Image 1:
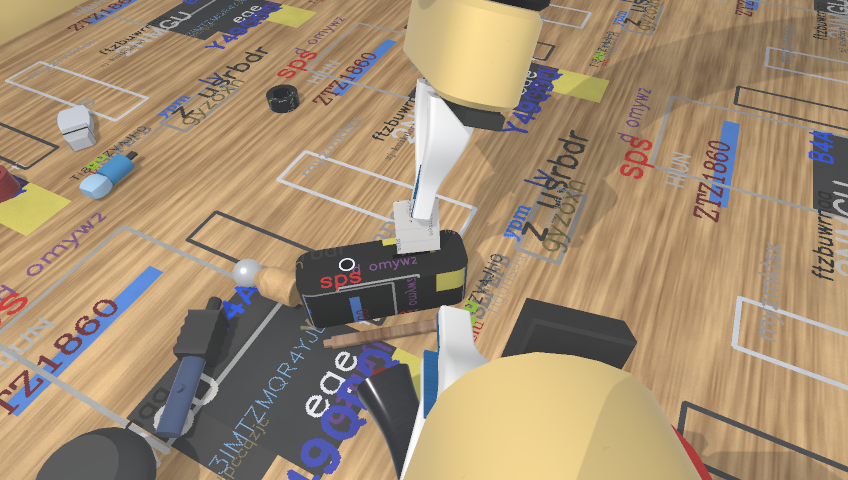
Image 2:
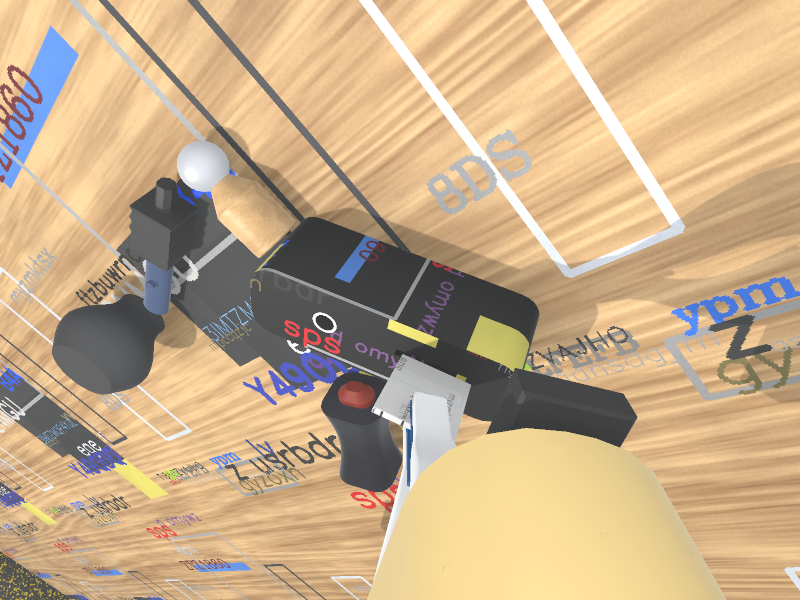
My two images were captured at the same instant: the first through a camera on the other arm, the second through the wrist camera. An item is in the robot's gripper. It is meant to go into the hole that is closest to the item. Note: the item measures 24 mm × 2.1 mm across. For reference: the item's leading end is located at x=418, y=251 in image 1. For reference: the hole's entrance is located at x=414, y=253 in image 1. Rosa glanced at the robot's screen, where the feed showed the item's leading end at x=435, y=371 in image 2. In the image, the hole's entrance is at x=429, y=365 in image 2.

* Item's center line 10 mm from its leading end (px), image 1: x=417, y=235
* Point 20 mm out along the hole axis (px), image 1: x=413, y=230
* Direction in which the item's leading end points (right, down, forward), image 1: [0.05, 0.86, 0.51]
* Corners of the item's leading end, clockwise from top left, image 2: x=402, y=353, x=471, y=384, x=468, y=389, x=400, y=358
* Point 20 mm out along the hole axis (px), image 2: x=408, y=412
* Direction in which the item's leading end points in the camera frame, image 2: [0.26, -0.36, 0.90]
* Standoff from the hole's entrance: 1.3 mm
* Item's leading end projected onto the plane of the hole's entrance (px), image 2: x=436, y=368
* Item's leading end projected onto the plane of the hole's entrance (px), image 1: x=418, y=252
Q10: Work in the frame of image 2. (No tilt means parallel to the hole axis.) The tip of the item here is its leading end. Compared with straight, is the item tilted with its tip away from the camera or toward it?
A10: It's tilted with its tip away from the camera.
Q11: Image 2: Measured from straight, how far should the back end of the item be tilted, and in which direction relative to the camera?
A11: 19°, away from the camera
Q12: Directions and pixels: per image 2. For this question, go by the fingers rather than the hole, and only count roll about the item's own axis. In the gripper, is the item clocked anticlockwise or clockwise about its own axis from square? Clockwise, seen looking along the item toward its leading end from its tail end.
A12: Clockwise
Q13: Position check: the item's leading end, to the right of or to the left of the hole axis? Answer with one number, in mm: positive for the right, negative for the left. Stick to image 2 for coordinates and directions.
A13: 2.5
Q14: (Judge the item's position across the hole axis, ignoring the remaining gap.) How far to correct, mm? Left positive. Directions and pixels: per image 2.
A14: 2.5 mm
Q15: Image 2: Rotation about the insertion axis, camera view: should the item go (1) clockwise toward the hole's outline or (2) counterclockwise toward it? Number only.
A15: 2
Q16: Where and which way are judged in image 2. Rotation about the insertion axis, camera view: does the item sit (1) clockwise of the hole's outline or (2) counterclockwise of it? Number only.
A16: 1
